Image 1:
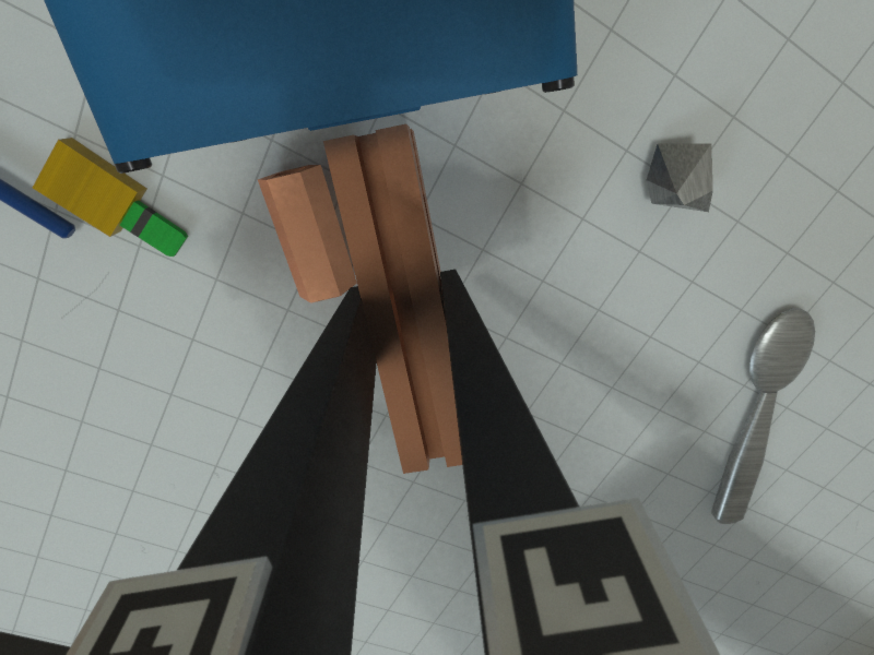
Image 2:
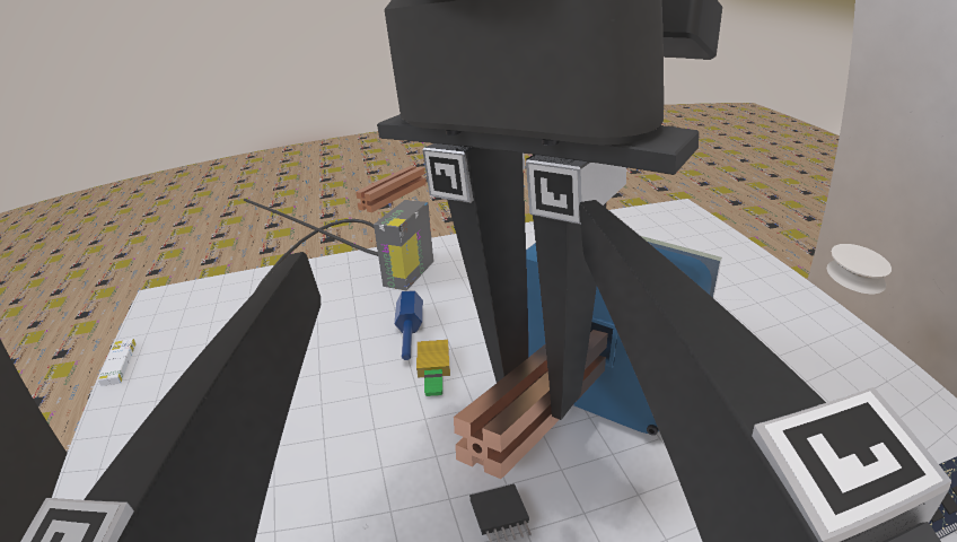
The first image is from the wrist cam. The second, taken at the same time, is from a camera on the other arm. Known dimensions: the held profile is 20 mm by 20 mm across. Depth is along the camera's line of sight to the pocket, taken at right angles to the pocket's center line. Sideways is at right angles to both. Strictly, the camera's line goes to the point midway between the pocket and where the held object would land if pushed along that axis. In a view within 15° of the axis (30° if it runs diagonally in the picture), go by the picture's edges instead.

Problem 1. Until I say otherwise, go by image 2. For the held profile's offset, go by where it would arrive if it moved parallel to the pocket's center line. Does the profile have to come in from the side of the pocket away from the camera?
Yes

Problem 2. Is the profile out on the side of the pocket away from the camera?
Yes

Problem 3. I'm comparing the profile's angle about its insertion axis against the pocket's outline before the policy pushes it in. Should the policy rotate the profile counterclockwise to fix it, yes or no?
No.

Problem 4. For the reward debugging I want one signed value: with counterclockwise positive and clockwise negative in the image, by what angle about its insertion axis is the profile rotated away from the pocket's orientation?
5°

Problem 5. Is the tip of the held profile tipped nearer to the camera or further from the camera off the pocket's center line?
further

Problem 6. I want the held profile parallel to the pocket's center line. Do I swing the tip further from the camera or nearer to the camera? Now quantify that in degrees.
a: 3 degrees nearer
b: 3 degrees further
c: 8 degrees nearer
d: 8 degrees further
c
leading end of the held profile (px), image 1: [371, 135]
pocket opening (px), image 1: [367, 118]
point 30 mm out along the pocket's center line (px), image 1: [393, 236]
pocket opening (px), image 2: [591, 339]
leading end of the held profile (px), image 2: [587, 347]
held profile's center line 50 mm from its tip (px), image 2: [535, 396]
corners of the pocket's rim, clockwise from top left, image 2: [573, 315], [613, 328], [608, 363], [570, 350]
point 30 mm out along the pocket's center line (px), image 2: [561, 374]
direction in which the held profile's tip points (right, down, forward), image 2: [0.58, -0.29, 0.76]
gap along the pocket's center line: 4.1 mm
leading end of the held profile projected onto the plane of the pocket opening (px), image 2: [590, 342]
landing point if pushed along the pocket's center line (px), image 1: [367, 118]

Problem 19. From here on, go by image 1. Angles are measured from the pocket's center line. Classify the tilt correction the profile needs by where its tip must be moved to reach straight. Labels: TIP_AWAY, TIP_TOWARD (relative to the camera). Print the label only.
TIP_TOWARD
